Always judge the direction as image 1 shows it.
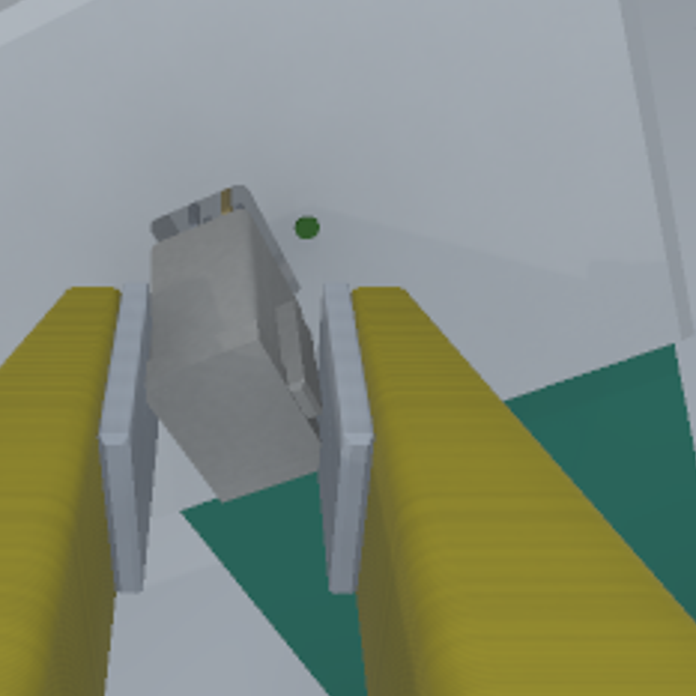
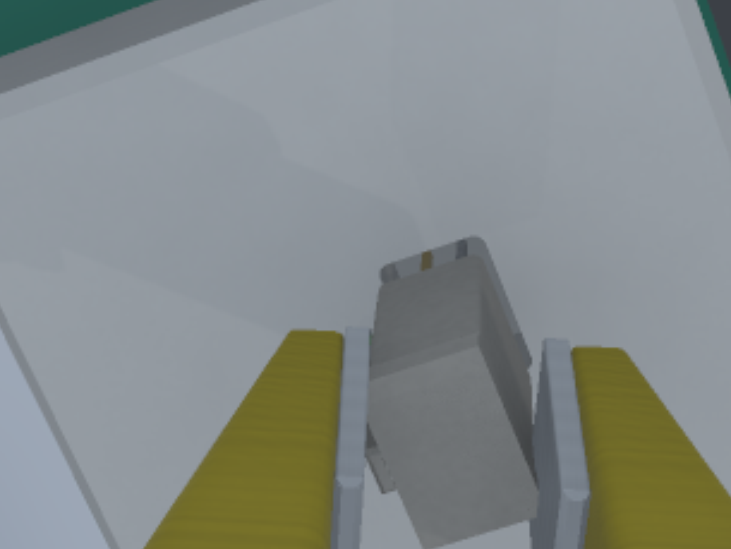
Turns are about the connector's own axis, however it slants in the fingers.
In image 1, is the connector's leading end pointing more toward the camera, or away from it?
away

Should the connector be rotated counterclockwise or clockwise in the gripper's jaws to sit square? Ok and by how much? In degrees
clockwise, 25°

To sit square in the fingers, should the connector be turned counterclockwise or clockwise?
clockwise
